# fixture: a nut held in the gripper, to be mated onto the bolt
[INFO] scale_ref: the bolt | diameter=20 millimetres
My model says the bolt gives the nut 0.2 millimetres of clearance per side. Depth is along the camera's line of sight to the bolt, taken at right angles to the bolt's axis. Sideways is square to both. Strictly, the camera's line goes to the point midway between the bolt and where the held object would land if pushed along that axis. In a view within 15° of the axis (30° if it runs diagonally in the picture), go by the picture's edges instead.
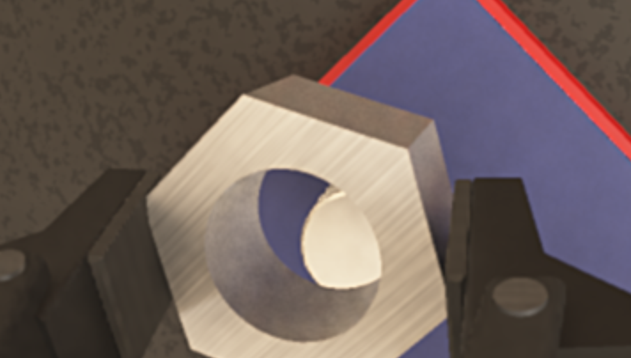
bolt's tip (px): x=360, y=250
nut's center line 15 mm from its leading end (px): x=295, y=252
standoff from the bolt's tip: 20.1 mm
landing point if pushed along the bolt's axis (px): x=359, y=175
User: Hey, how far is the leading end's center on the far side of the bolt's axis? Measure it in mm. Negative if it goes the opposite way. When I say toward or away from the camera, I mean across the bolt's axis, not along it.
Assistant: -10.4
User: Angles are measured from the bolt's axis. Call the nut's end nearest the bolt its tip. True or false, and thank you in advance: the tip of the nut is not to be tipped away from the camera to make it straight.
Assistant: False
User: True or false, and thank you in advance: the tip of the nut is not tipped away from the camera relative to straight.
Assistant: True
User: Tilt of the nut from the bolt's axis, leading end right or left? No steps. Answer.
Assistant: right
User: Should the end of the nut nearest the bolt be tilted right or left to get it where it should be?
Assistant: left
